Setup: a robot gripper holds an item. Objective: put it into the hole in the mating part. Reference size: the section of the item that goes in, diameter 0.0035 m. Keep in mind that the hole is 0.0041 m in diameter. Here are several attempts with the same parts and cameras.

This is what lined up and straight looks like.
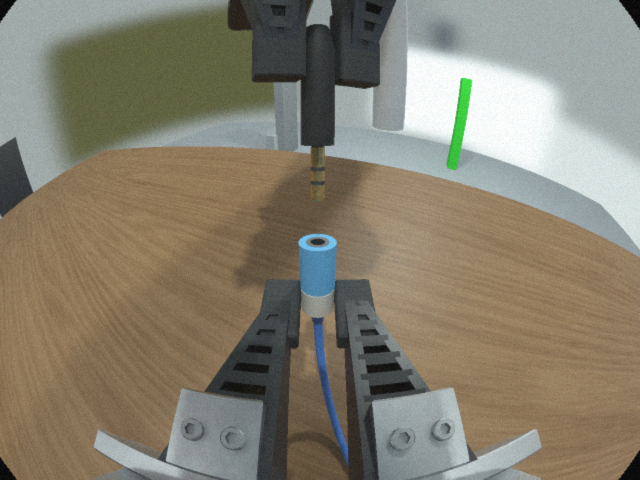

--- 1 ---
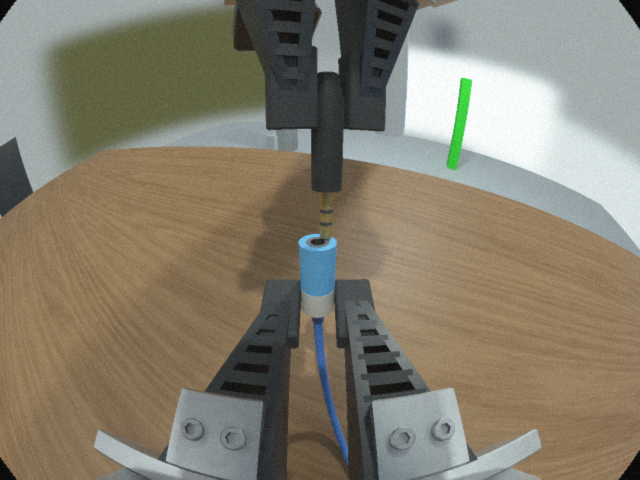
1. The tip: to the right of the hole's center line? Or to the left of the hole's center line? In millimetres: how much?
2.3 mm right

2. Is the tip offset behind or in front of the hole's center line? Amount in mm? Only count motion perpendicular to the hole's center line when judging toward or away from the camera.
2.2 mm behind

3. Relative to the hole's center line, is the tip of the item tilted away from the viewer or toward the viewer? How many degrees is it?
2° toward

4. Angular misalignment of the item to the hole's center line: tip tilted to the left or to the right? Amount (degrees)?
0°

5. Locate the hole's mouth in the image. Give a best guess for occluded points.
(317, 241)

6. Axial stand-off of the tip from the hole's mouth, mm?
0.2 mm

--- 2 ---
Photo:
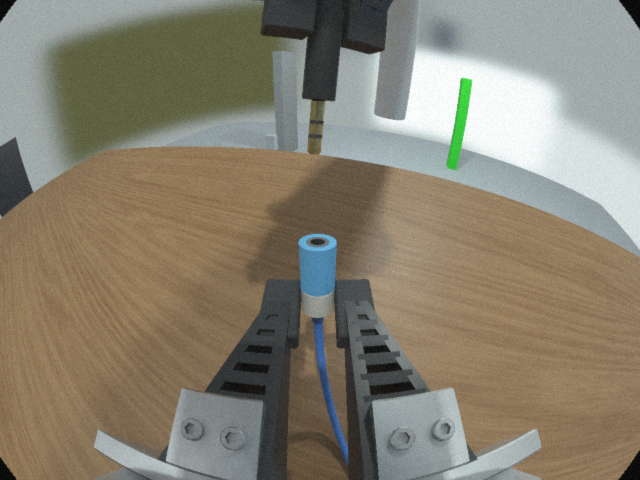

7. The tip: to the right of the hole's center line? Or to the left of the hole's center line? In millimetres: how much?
0.9 mm left

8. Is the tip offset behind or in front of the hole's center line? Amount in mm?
2.7 mm behind

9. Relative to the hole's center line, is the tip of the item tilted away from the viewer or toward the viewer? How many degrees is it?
3° away

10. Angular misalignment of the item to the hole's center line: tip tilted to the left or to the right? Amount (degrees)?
5° left

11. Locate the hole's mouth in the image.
(317, 241)

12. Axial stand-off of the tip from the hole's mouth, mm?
23.5 mm

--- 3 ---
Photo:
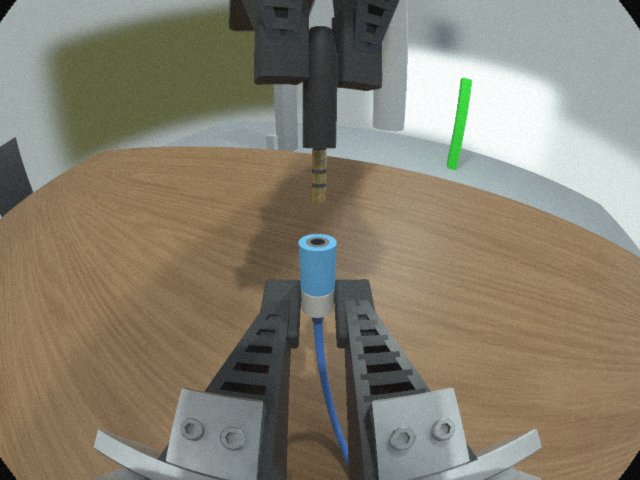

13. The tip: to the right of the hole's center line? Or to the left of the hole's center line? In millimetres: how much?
0.3 mm right

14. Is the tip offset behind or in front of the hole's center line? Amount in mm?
0.1 mm behind

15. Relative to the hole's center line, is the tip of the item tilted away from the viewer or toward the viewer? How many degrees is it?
0°

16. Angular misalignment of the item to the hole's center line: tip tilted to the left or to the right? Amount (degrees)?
1° left

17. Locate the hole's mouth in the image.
(317, 241)

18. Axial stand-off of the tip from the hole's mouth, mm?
11.4 mm

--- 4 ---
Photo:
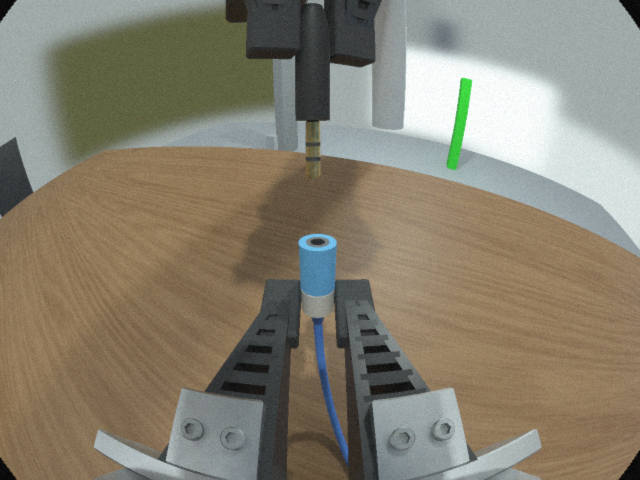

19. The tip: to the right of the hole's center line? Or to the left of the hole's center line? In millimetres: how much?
1.1 mm left

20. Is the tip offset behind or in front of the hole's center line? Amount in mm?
0.9 mm in front

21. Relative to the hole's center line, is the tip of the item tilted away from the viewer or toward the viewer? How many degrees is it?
1° toward

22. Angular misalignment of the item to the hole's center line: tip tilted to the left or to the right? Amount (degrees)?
0°

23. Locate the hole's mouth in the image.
(317, 241)

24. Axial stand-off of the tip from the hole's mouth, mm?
18.0 mm
